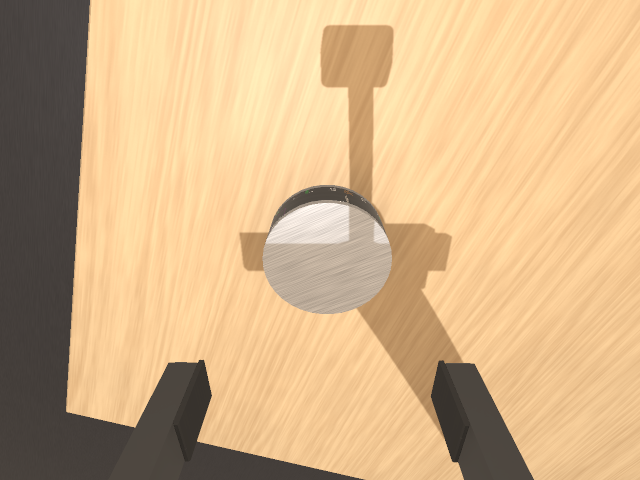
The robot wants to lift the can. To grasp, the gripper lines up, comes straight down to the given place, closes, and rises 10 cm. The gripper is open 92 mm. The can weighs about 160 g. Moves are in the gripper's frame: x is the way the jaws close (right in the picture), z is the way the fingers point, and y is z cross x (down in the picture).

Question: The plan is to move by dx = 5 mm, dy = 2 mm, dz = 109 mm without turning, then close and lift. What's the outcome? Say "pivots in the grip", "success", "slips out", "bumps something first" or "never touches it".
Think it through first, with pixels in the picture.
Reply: Open fingertips: (262, 251) and (394, 251)
Their height above the table: 20 mm
Way in: clear.
The fingers overlap it by 15 mm from their tips.
Width at the pads: 84 mm
Once gripped, the pads press on it head-on.
Weight: about 160 g
Center of mass: (326, 250), 2 mm horizontally from the middle of where it's gripped
The pads can hold that.
Answer: success

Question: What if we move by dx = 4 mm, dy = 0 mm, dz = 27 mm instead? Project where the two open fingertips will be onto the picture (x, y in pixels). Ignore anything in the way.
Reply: (234, 331) and (426, 331)

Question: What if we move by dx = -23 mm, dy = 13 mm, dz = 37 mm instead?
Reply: (190, 336) and (365, 337)

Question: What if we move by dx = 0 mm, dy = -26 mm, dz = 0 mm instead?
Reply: (198, 329) and (444, 329)

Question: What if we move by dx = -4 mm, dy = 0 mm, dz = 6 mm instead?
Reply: (203, 366) and (420, 367)
